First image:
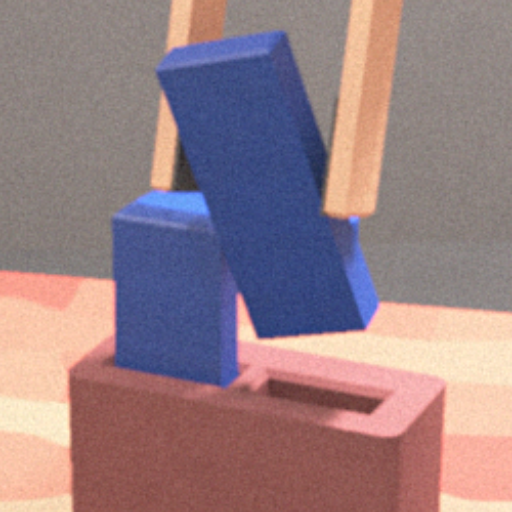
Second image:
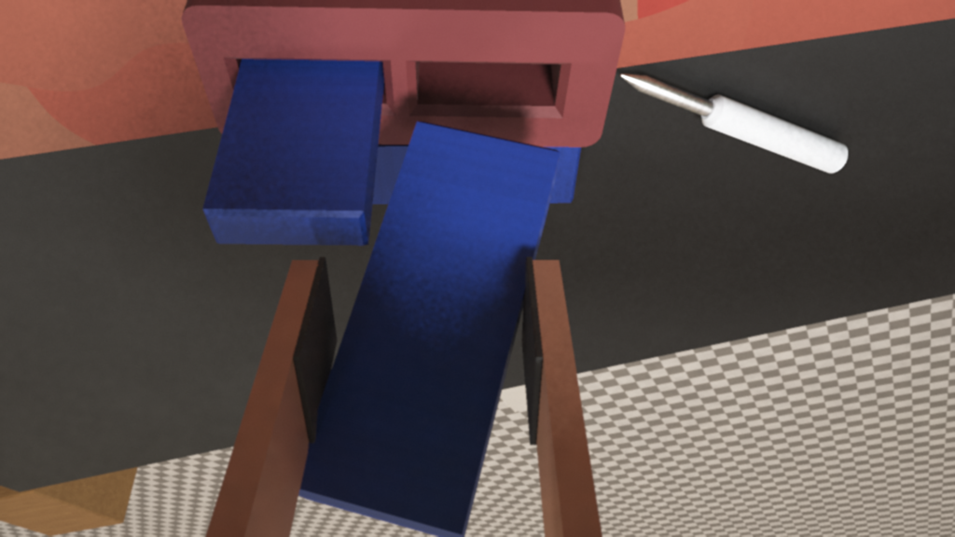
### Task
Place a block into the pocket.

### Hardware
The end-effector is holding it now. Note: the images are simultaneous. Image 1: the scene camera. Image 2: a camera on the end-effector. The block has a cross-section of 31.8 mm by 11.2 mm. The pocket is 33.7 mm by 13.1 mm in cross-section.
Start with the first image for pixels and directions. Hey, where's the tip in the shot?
[319, 326]
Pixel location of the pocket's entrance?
[317, 390]
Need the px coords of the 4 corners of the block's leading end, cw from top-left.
[274, 321], [376, 311], [365, 331], [262, 340]
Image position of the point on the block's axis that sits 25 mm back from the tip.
[289, 244]
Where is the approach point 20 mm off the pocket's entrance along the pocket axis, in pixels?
[318, 320]
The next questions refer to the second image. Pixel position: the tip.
[488, 146]
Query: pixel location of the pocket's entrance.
[487, 90]
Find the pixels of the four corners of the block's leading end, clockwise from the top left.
[422, 121], [556, 149], [553, 171], [426, 143]
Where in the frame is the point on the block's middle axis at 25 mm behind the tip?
[459, 246]
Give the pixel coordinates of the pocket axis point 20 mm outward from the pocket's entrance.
[488, 152]
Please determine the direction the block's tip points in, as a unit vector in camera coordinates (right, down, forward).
[0.26, -0.89, 0.37]
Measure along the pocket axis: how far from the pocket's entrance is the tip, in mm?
18 mm
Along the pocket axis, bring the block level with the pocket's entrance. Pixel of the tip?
[487, 89]
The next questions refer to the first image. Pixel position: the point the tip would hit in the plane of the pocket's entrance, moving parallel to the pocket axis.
[317, 390]
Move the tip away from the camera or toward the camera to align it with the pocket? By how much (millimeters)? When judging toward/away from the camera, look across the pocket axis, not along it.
0 mm
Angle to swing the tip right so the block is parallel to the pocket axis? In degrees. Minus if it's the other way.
-19
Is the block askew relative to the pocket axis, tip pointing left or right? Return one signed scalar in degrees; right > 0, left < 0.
19
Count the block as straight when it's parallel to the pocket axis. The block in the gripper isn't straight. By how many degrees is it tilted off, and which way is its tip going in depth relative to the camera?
7°, tip away from the camera
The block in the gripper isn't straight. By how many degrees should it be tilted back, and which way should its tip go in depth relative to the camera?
7°, tip toward the camera
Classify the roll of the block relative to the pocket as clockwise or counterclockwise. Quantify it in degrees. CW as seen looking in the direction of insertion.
1 deg counterclockwise
